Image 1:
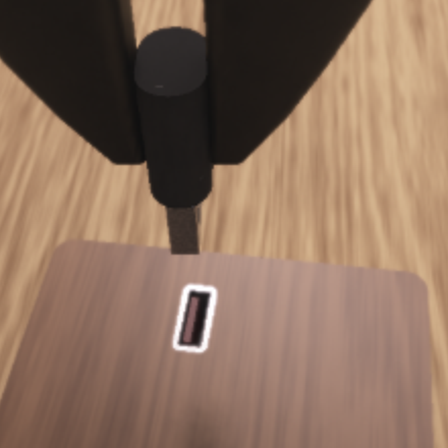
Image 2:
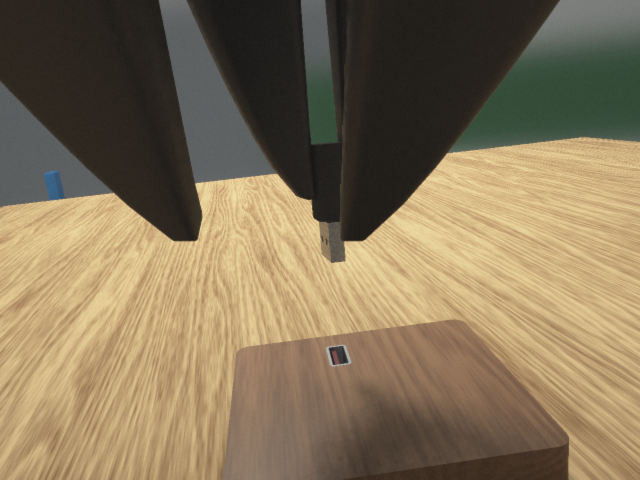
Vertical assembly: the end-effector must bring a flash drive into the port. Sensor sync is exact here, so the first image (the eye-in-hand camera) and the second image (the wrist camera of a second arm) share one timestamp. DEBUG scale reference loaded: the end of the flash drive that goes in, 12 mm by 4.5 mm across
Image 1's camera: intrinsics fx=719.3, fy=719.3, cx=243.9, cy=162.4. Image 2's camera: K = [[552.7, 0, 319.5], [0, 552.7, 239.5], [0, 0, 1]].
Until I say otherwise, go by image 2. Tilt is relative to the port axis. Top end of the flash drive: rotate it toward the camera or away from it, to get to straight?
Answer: Toward

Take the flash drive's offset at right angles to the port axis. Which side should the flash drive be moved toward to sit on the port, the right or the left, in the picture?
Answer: left

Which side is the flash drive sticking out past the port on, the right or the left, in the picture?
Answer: right

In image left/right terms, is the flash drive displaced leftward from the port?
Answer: No
